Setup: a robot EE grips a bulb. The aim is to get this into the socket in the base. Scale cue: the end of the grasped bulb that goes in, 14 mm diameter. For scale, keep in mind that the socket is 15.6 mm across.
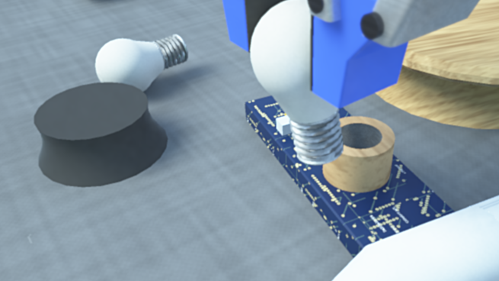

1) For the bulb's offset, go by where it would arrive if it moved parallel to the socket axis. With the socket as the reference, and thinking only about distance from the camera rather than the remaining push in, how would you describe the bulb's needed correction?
Further from the camera
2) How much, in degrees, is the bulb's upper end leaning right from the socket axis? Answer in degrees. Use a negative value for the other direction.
-10
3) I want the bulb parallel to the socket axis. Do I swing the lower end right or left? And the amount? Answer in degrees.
left, 10°
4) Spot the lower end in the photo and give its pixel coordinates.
(320,151)
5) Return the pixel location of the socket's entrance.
(359,135)
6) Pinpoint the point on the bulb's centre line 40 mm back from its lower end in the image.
(294,13)
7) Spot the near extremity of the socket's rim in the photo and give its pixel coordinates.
(359,149)
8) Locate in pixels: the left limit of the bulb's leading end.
(297,154)
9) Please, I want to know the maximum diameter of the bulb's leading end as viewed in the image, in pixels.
47 px
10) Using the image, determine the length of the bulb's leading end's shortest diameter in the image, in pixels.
26 px
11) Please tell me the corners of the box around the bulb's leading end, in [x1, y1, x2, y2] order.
[297, 138, 343, 166]
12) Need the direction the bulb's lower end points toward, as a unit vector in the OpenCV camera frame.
[0.17, 0.77, 0.62]
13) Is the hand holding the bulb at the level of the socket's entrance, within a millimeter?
no
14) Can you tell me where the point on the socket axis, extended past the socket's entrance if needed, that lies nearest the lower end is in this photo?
(361,105)
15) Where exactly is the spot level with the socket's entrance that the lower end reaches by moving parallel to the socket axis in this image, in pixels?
(319,183)
